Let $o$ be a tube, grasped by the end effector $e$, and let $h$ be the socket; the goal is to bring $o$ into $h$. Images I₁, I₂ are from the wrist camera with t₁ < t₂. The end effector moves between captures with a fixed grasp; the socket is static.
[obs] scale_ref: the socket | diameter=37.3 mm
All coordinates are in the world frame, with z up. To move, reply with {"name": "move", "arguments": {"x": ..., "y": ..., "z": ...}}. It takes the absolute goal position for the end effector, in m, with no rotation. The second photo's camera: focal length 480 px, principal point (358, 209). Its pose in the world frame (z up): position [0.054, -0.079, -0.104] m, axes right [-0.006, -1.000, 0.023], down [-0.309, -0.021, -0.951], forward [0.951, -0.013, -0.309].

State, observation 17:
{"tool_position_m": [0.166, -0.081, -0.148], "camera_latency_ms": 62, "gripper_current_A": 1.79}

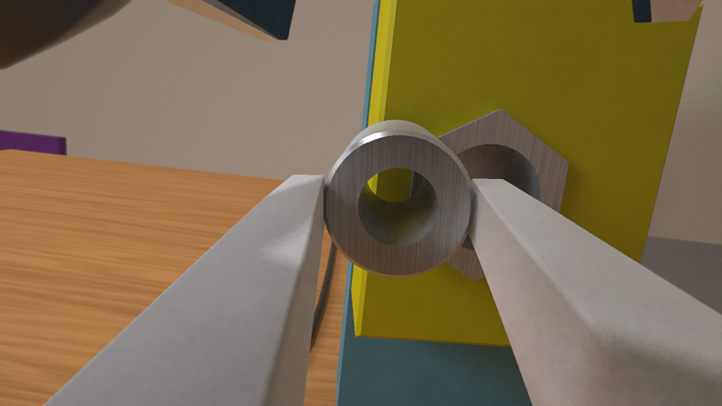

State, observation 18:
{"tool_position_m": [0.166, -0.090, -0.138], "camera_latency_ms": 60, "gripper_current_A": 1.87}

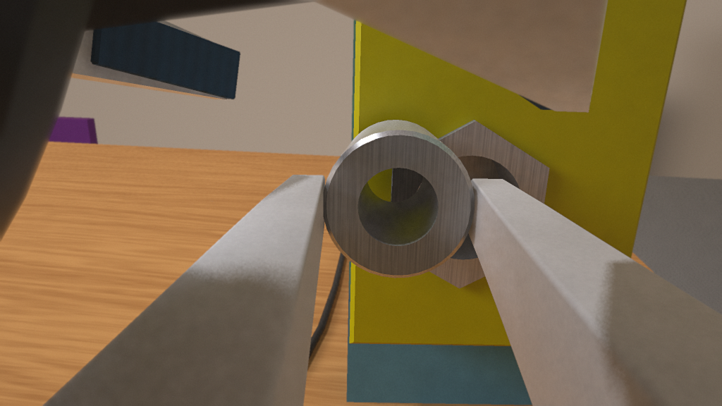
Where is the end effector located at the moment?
[0.166, -0.090, -0.138]
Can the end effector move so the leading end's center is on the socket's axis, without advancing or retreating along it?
{"name": "move", "arguments": {"x": 0.166, "y": -0.116, "z": -0.151}}
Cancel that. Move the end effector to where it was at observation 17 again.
{"name": "move", "arguments": {"x": 0.166, "y": -0.081, "z": -0.148}}
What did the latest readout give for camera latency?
60 ms
